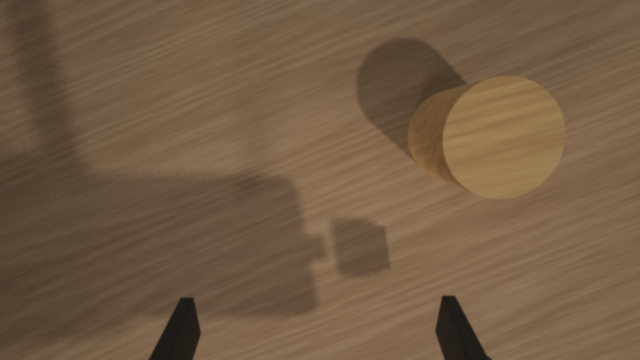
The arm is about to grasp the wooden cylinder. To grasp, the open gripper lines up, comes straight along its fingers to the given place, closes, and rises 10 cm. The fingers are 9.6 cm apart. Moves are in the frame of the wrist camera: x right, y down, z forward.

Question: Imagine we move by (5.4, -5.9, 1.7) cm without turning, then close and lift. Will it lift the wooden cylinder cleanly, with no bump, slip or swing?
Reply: Yes
